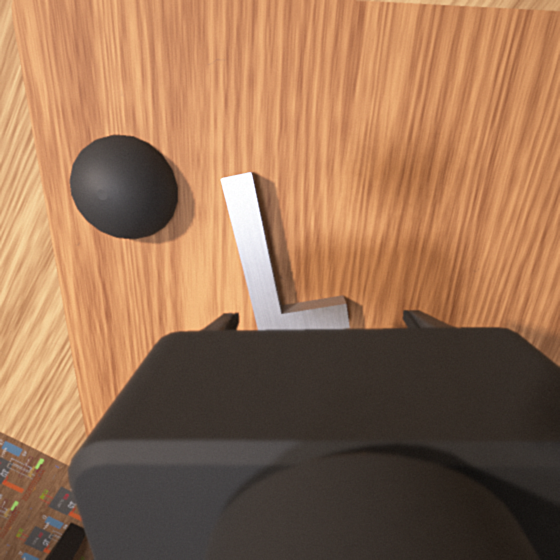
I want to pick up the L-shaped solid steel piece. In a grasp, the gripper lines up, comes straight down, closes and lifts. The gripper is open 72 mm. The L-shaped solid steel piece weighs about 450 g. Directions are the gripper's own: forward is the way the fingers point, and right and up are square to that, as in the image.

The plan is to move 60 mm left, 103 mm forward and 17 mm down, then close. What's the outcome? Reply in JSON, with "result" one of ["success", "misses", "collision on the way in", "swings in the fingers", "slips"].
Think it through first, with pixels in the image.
Open fingertips: [183, 277] and [278, 275]
Their height above the table: 10 mm
Way in: clear.
The fingers overlap it by 6 mm from their tips.
Width at the pads: 20 mm
Once gripped, the pads press on it about 10° from head-on.
Weight: about 450 g
Center of mass: [274, 277], 11 mm horizontally from the middle of where it's gripped
The pads can hold that.
Answer: {"result": "success"}
